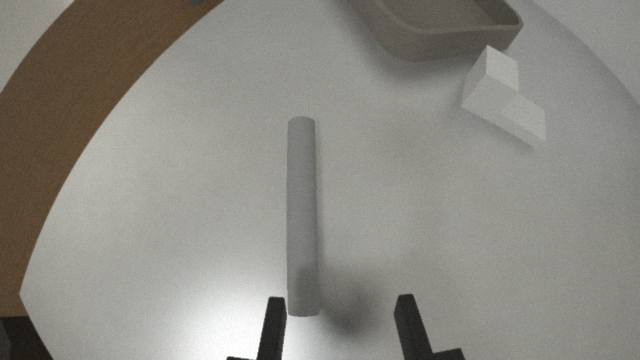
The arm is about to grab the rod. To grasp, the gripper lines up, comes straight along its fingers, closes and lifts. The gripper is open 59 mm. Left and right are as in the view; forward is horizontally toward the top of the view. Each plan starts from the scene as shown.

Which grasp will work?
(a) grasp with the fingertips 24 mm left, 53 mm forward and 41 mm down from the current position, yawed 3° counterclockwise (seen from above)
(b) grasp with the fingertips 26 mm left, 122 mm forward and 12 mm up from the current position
(a)

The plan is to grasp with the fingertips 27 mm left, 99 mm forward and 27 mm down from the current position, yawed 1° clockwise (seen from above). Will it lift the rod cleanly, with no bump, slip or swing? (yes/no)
no

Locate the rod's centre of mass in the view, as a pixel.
(301, 212)

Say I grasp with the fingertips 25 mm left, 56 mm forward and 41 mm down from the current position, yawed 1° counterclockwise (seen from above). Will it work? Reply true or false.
true

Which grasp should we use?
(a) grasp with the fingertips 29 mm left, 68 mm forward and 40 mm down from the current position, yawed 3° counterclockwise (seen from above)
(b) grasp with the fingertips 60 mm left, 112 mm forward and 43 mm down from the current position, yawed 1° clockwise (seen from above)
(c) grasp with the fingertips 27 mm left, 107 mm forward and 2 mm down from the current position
(a)

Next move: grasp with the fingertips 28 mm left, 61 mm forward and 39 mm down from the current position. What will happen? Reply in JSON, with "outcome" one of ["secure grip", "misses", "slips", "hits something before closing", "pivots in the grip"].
{"outcome": "secure grip"}

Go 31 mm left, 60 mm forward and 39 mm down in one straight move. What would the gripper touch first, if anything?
Nothing

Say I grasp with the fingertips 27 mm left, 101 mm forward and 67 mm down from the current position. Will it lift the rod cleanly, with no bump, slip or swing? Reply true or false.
false

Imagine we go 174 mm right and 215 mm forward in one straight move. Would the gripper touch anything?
Yes.

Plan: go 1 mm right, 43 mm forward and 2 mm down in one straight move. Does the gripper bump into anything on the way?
No.
